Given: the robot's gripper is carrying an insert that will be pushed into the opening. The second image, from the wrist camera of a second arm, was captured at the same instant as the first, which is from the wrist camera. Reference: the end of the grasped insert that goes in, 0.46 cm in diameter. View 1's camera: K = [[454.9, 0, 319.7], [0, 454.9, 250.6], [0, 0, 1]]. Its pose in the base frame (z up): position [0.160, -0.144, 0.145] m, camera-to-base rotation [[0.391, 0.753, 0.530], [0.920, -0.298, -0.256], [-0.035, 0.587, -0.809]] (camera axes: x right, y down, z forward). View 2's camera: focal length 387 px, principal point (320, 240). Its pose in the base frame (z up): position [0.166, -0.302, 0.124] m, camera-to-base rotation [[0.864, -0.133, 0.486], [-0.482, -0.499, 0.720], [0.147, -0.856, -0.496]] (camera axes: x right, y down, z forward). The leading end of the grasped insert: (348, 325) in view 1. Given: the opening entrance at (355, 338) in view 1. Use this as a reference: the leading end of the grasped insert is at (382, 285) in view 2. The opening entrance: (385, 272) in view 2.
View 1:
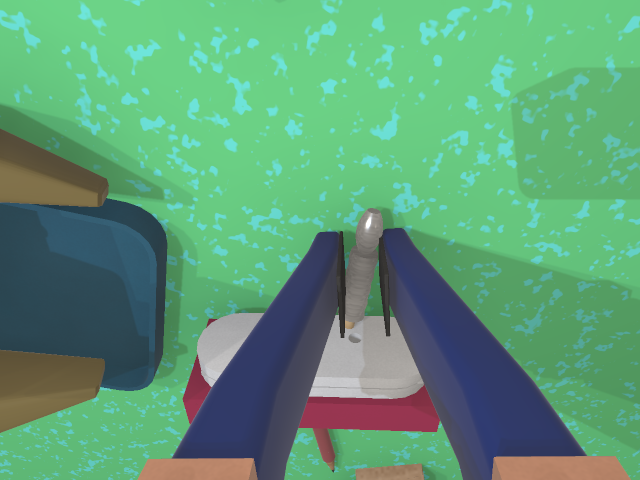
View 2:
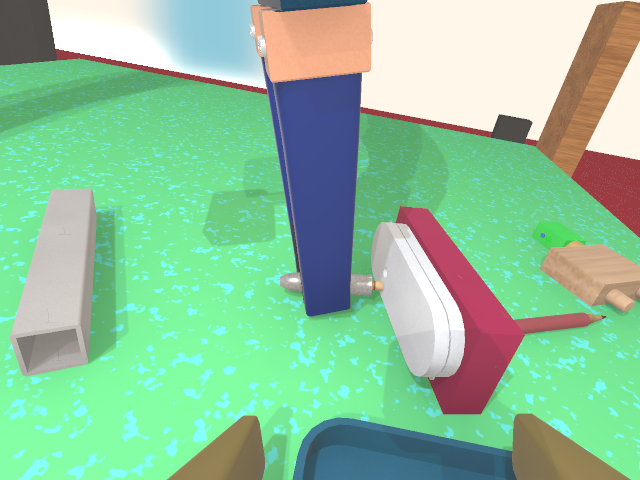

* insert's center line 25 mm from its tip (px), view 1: (359, 273)
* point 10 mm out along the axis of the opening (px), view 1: (356, 319)
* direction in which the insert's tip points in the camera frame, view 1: [-0.14, 0.86, 0.49]
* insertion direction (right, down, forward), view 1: [0.00, 0.81, 0.59]
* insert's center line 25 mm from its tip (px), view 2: (332, 283)
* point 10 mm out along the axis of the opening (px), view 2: (365, 271)
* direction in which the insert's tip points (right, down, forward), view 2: [1.00, 0.05, -0.01]
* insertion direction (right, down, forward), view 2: [0.98, 0.07, 0.16]
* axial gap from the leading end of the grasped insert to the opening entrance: 0.5 mm
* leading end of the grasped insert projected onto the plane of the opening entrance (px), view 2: (383, 285)
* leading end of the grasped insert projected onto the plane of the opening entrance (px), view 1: (348, 326)

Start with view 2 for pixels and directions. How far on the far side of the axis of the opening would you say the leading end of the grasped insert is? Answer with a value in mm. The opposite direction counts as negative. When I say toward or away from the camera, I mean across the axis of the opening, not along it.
+1.5

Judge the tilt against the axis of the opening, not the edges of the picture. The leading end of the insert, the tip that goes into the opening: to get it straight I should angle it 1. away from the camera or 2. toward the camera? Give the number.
1

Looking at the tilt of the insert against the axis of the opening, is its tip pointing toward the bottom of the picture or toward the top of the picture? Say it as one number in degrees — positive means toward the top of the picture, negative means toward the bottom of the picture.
+1

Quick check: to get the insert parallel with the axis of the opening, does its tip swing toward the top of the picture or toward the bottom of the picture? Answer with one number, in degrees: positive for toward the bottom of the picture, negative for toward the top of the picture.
+1
